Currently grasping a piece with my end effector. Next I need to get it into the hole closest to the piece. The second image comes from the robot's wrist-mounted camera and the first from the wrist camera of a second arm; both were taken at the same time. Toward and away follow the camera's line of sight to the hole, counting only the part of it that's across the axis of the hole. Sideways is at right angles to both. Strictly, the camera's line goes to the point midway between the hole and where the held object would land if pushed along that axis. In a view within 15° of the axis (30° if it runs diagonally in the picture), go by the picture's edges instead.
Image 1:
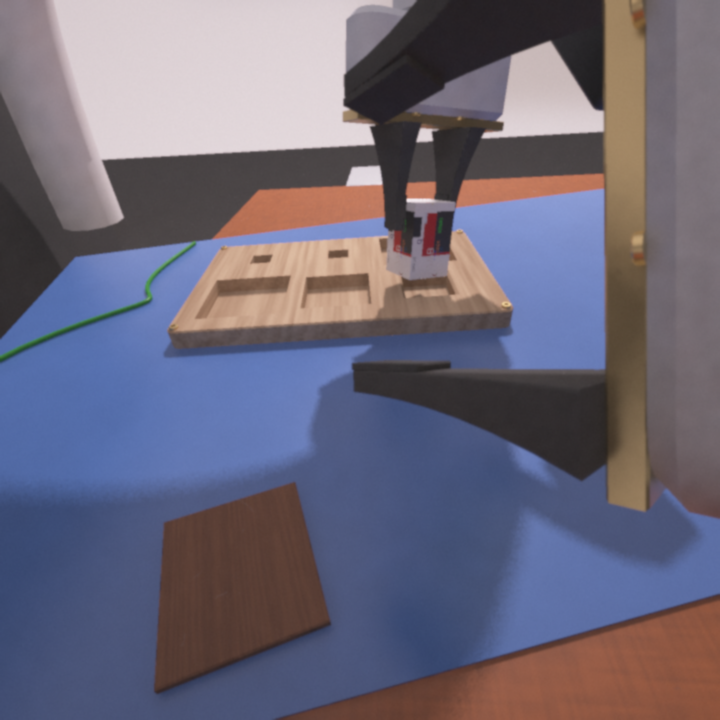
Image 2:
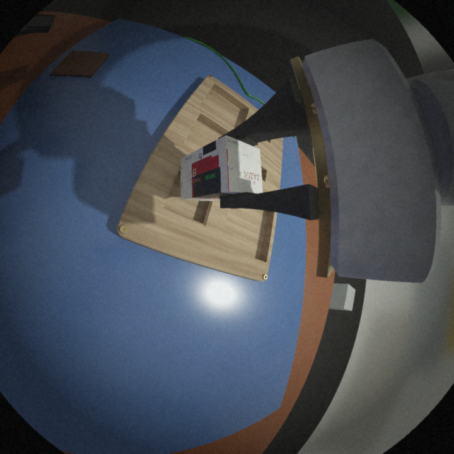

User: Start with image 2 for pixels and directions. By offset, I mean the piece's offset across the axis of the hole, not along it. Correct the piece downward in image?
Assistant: Yes
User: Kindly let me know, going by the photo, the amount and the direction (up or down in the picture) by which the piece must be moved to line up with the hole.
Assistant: Down, 6.9 mm
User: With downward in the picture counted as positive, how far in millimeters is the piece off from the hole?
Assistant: -6.9 mm
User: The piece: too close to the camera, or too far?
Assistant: Too far
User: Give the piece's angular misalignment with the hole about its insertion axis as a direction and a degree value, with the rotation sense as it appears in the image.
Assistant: anticlockwise 26 deg
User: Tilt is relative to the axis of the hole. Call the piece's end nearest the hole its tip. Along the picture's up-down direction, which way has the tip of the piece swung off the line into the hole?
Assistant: Upward
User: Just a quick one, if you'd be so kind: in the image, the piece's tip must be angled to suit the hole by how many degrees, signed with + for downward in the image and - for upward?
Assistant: +13°
